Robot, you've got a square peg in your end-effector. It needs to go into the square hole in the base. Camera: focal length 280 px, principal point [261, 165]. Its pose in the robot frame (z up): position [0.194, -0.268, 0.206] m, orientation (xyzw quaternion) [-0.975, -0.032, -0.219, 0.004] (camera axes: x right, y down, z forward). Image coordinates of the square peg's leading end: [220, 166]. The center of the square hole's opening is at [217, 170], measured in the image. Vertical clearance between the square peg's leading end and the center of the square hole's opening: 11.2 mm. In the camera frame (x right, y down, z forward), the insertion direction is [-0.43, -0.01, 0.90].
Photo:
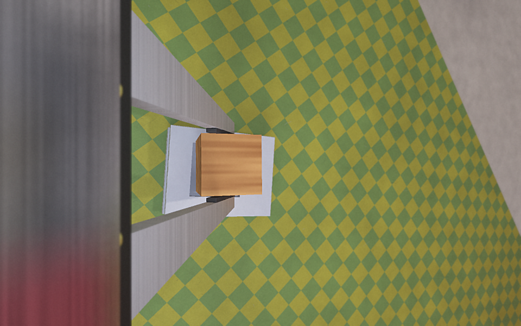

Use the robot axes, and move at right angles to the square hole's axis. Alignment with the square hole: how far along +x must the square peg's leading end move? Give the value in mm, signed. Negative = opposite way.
0.9
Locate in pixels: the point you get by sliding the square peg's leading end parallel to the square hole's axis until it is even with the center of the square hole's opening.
[216, 166]
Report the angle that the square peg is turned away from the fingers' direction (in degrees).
30
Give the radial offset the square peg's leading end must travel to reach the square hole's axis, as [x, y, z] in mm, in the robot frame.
[0.9, -3.4, 0.0]
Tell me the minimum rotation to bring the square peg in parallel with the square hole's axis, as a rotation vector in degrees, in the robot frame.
[1, 8, 0]
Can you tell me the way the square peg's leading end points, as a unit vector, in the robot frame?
[0.14, -0.02, -0.99]
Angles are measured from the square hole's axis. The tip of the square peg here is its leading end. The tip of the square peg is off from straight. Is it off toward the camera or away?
away
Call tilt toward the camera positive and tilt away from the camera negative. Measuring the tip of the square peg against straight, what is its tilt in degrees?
-8°
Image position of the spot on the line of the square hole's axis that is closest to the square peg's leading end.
[221, 171]
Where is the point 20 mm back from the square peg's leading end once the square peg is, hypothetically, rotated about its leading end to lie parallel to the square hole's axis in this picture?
[230, 166]
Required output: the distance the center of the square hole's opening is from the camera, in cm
20.3 cm
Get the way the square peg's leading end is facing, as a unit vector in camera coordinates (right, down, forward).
[-0.30, 0.03, 0.95]
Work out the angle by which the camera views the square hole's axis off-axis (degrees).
16
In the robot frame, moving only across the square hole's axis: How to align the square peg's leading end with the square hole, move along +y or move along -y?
-y
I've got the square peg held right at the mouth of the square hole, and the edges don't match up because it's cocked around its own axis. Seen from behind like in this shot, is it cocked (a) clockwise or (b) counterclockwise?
b
